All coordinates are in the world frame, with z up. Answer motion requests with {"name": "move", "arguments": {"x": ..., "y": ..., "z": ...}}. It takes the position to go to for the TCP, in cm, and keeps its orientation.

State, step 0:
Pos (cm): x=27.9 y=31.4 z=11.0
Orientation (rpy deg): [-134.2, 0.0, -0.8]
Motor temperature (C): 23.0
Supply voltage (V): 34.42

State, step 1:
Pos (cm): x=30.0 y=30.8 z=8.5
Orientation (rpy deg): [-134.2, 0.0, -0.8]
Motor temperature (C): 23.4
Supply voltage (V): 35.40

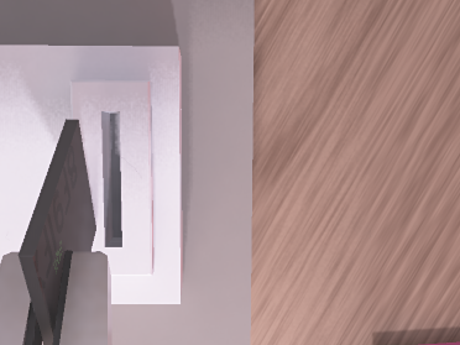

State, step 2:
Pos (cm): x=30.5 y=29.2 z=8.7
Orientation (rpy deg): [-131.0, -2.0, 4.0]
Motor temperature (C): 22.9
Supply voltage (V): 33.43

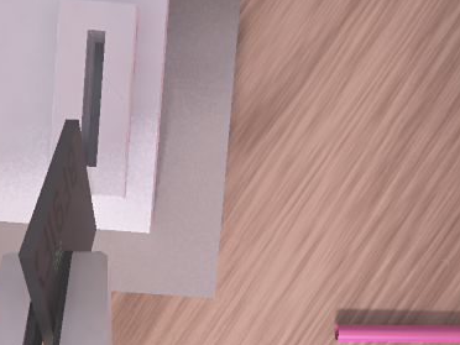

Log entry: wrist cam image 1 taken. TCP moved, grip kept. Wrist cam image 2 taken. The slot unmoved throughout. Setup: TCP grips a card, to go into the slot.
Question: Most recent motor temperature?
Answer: 22.9 C

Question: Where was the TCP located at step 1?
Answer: x=30.0 y=30.8 z=8.5

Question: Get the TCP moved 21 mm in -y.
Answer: {"name": "move", "arguments": {"x": 30.5, "y": 27.1, "z": 8.7}}
